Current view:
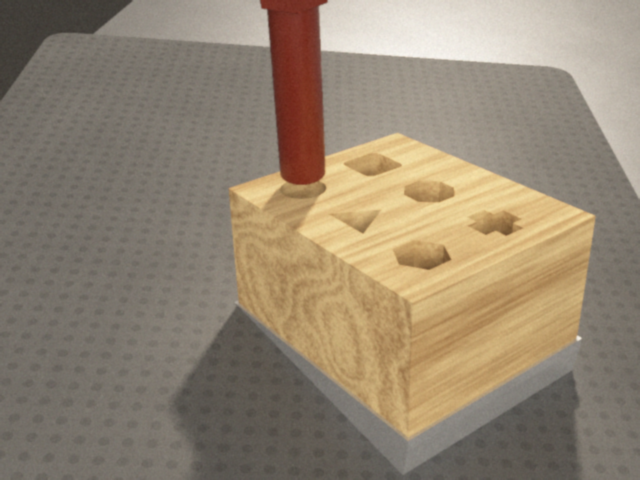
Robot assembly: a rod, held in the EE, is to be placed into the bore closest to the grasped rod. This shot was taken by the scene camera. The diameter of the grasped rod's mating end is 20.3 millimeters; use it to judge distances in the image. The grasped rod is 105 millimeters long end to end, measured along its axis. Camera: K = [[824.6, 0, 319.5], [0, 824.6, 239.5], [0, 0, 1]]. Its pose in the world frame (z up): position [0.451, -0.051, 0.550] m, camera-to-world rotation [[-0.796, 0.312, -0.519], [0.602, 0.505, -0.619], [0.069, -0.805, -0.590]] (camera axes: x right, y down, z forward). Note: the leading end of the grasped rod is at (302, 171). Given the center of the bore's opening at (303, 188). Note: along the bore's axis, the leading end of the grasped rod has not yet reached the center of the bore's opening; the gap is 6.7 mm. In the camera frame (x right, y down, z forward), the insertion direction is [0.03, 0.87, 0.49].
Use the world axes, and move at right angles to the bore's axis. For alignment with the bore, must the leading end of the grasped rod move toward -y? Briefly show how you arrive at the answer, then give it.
Move to the right ≈ -0.2 mm, along [-0.82, 0.57, 0.09]
Move further from the camera ≈ -3.0 mm, along [-0.58, -0.81, -0.13]
y: -0.2 × 0.57 + -3.0 × -0.81 = 2.3 mm
So: No
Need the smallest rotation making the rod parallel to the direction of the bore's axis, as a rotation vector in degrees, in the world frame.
[8, -7, -1]
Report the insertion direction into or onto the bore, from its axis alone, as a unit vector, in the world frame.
[0.00, 0.16, -0.99]
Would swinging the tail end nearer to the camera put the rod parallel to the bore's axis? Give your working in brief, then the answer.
Tip at (302, 171)
50 mm back along its center line: (296, 69)
If it were straight, that would be at (298, 61)
The difference has a component of 6.5 px nearer to the camera
At about 0.73 px/mm, that's 6.5 / 0.73 = 8.9 mm
Its tail end leans asin(8.9 / 50) = 10° that way, so its tip points further from the camera
So: No
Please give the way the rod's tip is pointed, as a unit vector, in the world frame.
[-0.12, 0.02, -0.99]
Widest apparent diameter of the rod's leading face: 46 px
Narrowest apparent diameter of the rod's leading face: 26 px
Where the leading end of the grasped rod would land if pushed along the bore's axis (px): (303, 185)
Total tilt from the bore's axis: 10°
